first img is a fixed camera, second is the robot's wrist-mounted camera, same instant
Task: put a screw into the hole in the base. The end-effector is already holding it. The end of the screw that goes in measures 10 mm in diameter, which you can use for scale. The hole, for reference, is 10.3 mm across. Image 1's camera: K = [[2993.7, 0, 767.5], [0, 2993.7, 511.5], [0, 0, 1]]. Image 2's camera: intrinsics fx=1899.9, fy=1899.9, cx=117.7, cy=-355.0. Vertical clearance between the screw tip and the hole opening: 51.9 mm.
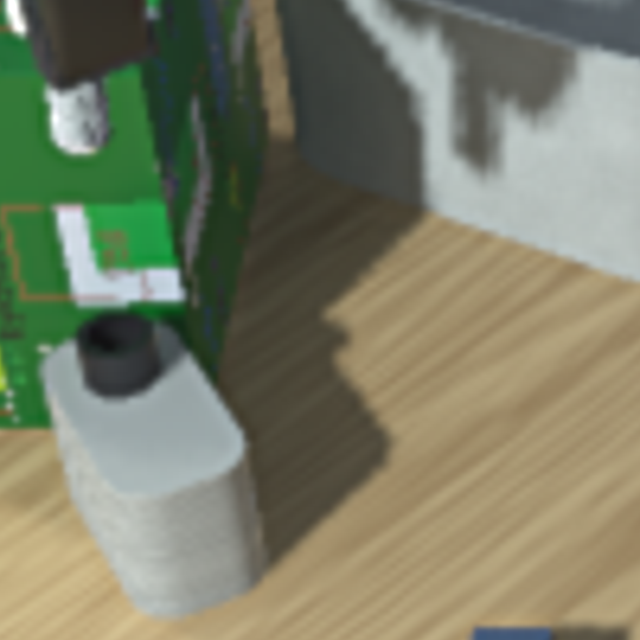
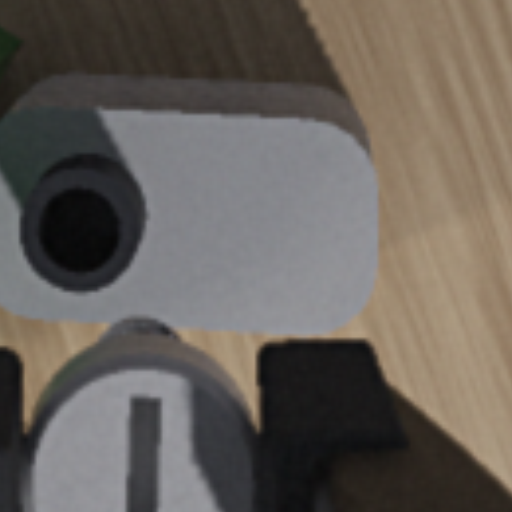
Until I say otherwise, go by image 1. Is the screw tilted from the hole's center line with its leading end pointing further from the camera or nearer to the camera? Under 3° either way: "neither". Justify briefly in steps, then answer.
Leading end at x=83, y=136
10 mm back along its center line: x=77, y=90
If it were straight, that would be at x=73, y=88
The difference has a component of 2.6 px nearer to the camera
At about 3.19 px/mm, that's 2.6 / 3.19 = 0.8 mm
Its back end leans asin(0.8 / 10) = 5° that way, so its leading end points further from the camera
Final answer: Further
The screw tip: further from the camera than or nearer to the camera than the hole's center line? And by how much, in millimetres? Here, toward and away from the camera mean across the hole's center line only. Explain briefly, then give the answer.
Image 1: leading end at x=83, y=136, hole at x=114, y=333
Image 2: leading end at x=139, y=368, hole at x=79, y=230
Let g be the gap along the axis, d the offset away from image 1's camera, and s the offset to the right in image 1
s ≈ 1.8 mm
In image 1 it looks 34.3 mm out along the axis: 0.8 g + 0.6 d = 34.3
In image 2 it looks 11.1 mm across the axis (right is positive): -0.97 d - 0.24 s = 11.1
Solving: g = 51.8 mm, d = -11.9 mm
Final answer: 11.9 mm nearer
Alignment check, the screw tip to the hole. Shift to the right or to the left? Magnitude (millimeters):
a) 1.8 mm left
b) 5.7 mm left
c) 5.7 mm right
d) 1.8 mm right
a
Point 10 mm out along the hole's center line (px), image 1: x=105, y=291
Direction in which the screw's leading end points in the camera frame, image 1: [-0.06, 0.70, 0.71]
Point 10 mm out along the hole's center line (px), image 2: x=69, y=249
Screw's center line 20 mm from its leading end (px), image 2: x=141, y=429
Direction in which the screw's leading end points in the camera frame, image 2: [0.00, 0.12, 0.99]
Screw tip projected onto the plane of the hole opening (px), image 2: x=176, y=242
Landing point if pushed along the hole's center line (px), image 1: x=132, y=370
